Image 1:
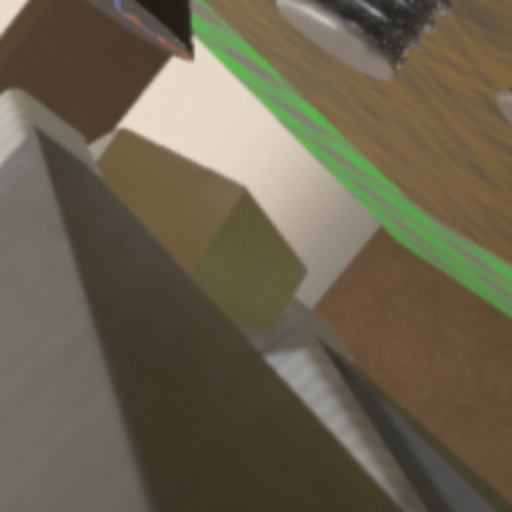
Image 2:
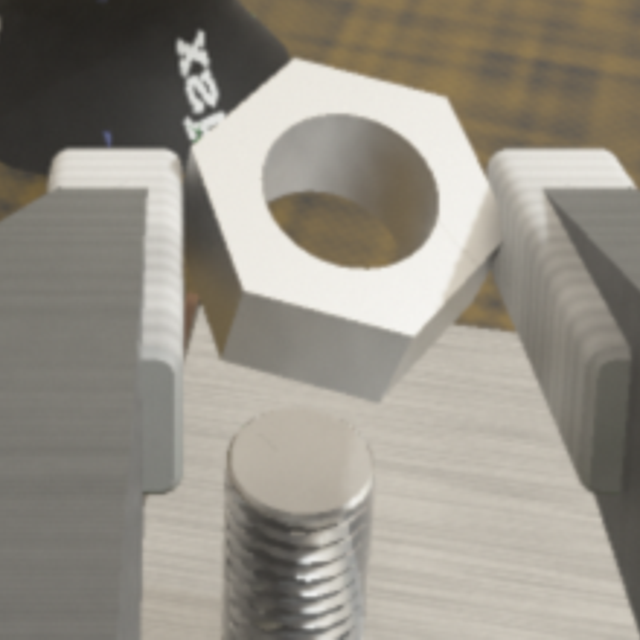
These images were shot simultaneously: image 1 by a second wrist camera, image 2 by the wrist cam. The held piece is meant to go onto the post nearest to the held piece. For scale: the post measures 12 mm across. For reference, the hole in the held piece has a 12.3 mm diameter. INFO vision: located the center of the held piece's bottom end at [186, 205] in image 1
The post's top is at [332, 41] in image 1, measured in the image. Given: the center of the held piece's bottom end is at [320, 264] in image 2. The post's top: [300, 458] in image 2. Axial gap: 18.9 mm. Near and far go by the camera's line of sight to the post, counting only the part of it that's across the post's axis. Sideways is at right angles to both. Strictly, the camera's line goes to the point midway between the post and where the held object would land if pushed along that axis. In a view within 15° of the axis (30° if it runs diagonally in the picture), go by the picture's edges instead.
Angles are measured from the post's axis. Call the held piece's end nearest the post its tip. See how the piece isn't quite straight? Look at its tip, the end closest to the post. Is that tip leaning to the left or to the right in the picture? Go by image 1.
Left
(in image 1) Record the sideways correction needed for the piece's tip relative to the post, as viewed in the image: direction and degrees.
Right, 5°
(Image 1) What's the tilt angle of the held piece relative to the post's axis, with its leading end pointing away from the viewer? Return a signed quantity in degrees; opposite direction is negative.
22
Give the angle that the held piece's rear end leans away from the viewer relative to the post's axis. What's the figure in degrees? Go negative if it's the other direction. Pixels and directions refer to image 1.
-22
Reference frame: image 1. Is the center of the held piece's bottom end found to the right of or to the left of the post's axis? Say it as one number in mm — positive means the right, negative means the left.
-0.8
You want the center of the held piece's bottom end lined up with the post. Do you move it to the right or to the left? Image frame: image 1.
Right
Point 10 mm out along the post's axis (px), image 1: [258, 132]
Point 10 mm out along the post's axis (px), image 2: [305, 360]
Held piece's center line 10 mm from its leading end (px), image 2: [350, 190]
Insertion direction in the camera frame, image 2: [0.00, 0.88, 0.47]
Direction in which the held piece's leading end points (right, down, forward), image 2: [-0.13, 0.65, 0.75]
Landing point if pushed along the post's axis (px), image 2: [310, 455]
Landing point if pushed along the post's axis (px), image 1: [323, 35]
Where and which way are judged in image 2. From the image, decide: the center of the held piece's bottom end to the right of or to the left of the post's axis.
Right
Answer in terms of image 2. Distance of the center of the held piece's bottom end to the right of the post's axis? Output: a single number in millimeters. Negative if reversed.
0.7
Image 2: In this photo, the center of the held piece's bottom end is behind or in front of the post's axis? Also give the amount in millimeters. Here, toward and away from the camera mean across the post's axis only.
Behind, 0.4 mm
